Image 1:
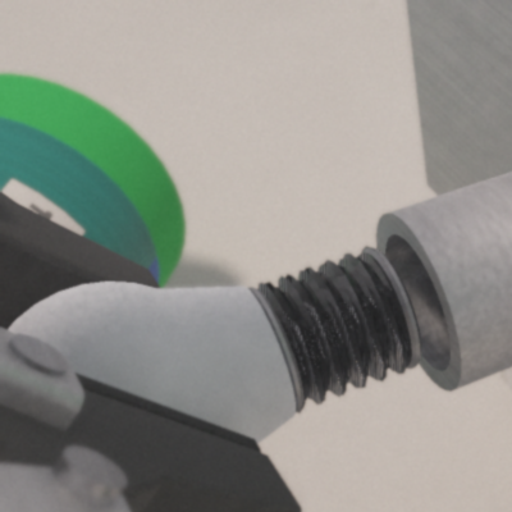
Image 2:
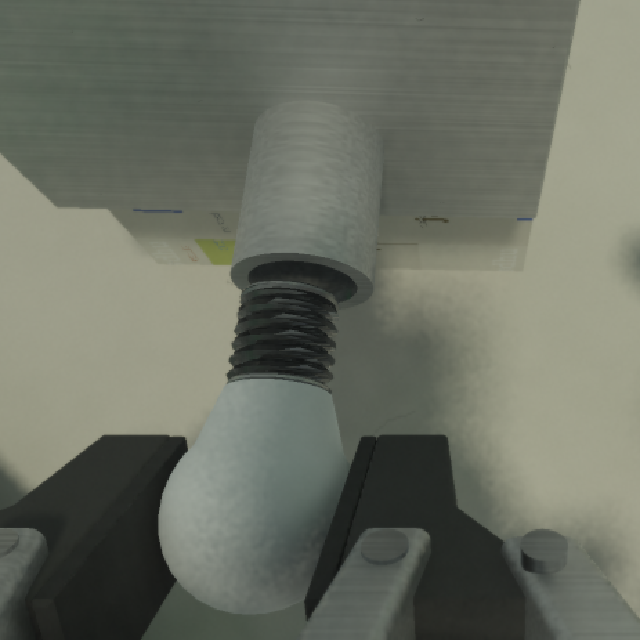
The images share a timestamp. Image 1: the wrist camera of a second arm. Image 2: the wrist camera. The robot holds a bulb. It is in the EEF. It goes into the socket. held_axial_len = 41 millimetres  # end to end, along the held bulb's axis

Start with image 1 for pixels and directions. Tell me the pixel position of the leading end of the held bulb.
(394, 306)
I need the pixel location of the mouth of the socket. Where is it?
(417, 303)
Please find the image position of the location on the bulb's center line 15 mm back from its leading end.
(257, 355)
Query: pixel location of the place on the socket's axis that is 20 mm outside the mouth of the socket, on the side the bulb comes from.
(232, 371)
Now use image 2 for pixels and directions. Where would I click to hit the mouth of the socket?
(303, 284)
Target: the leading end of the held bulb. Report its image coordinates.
(291, 298)
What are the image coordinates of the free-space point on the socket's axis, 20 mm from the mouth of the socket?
(287, 423)
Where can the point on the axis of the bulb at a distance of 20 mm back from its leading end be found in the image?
(272, 438)
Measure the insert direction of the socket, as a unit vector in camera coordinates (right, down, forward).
[0.00, -0.92, 0.39]
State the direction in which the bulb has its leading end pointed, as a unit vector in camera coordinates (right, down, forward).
[0.01, -0.92, 0.39]
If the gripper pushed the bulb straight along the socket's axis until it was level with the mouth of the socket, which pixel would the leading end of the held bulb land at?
(292, 286)
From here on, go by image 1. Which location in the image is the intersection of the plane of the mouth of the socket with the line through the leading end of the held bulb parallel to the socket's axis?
(410, 301)
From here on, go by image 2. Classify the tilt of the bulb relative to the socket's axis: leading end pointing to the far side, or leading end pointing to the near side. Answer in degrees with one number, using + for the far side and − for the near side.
0
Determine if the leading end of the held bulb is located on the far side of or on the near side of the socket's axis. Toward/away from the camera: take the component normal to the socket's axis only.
Far side
